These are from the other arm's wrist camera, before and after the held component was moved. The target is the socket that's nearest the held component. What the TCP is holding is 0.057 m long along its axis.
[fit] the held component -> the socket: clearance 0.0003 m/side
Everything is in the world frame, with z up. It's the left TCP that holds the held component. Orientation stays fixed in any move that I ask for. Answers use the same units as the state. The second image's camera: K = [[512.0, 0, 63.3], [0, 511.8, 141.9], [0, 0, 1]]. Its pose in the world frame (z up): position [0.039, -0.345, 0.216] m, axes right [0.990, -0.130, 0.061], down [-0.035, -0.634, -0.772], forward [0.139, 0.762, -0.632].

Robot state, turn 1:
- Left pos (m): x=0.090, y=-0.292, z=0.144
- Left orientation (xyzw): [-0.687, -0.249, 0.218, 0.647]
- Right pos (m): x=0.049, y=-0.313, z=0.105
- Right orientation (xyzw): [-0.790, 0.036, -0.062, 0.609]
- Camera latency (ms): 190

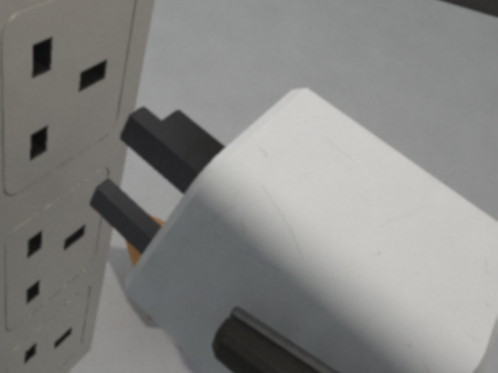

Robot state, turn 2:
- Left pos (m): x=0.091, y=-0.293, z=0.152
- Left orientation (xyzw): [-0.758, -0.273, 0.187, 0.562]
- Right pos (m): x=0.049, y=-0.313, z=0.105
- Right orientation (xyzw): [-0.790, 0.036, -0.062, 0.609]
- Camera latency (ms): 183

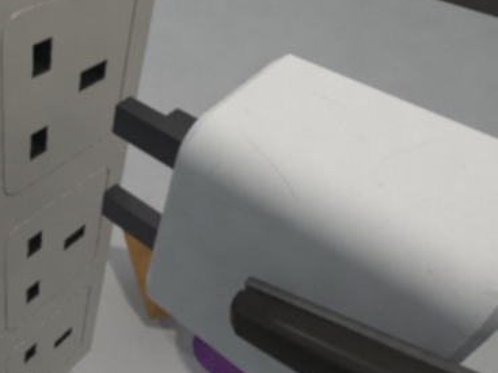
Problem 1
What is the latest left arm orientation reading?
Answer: [-0.758, -0.273, 0.187, 0.562]

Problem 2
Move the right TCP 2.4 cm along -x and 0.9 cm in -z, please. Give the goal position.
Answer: x=0.025, y=-0.313, z=0.096
